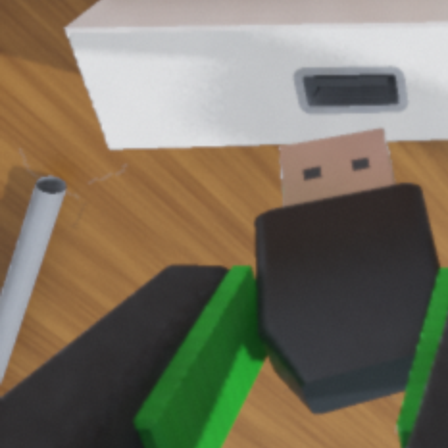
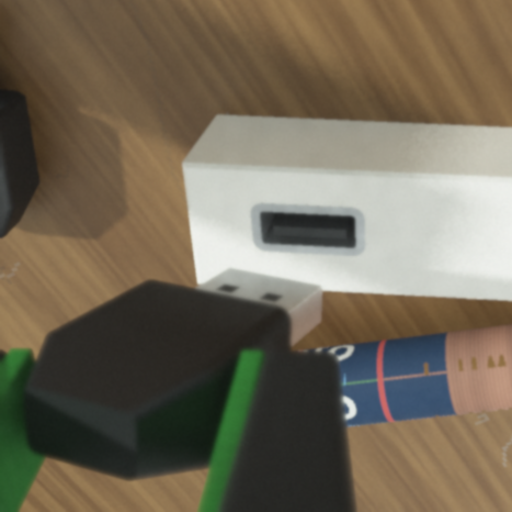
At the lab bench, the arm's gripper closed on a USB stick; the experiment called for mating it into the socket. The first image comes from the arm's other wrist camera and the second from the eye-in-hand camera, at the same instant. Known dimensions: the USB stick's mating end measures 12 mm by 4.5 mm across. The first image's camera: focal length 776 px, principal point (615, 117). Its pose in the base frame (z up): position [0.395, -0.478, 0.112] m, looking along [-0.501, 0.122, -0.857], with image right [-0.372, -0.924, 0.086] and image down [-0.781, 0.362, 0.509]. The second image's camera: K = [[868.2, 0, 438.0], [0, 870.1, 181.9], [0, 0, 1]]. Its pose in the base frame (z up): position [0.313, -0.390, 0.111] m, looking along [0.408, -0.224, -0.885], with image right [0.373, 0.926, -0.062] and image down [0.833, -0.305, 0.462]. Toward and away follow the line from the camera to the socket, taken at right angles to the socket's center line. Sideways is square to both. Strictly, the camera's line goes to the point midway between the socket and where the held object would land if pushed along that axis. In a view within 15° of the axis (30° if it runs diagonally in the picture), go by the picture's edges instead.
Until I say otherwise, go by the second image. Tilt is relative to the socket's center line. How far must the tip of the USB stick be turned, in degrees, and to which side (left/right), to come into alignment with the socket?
19 degrees, left
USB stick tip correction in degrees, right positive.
-19
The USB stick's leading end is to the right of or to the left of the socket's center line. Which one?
left
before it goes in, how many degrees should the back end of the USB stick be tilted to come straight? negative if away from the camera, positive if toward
-7°
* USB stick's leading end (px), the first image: (335, 148)
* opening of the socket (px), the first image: (351, 90)
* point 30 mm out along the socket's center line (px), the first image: (292, 228)
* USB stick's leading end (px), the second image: (275, 293)
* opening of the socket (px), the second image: (308, 229)
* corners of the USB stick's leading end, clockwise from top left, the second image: (229, 266), (323, 284), (322, 322), (228, 302)
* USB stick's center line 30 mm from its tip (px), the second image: (97, 420)
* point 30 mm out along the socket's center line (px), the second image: (248, 385)
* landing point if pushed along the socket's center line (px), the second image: (300, 228)
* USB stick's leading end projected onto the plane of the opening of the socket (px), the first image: (359, 90)
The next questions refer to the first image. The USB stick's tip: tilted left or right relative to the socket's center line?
left
